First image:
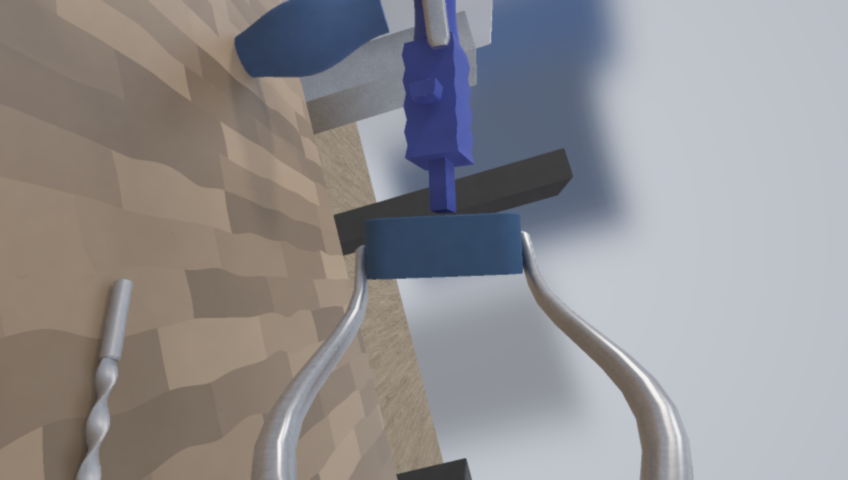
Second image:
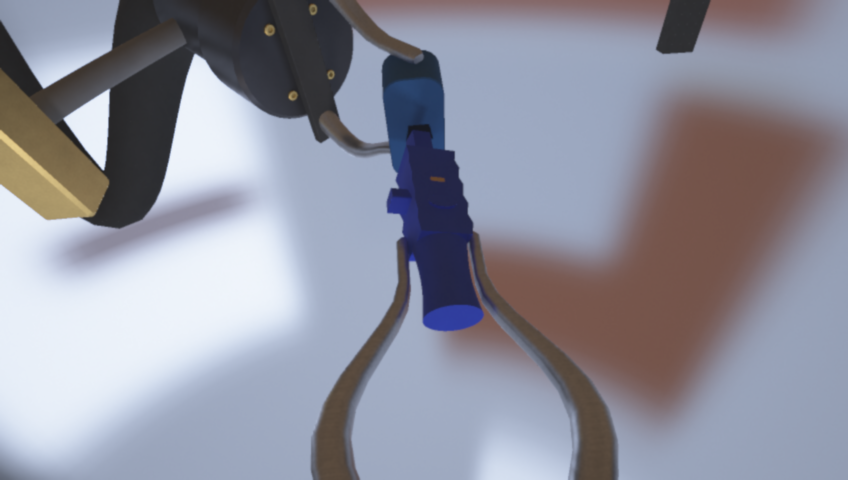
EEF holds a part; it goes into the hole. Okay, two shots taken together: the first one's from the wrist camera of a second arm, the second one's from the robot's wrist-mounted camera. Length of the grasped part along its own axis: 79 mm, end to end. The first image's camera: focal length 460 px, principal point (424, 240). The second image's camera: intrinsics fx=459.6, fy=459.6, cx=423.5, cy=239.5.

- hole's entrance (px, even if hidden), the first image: (442, 218)
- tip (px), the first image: (442, 211)
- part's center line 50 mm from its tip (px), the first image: (437, 60)
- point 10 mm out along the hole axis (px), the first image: (440, 187)
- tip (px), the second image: (419, 136)
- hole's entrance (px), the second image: (419, 132)
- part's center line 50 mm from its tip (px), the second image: (438, 238)
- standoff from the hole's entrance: 0.22 cm
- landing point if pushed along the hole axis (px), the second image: (418, 133)
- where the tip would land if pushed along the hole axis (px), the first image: (442, 218)
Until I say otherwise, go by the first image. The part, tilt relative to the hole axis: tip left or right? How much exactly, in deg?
0 degrees
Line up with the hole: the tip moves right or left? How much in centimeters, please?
left, 0.02 cm
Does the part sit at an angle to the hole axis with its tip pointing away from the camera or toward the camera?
toward
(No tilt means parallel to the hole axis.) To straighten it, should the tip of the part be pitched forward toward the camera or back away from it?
The tip should be pitched back away from the camera.
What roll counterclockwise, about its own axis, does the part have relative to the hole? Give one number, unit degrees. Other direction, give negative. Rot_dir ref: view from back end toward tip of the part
-18
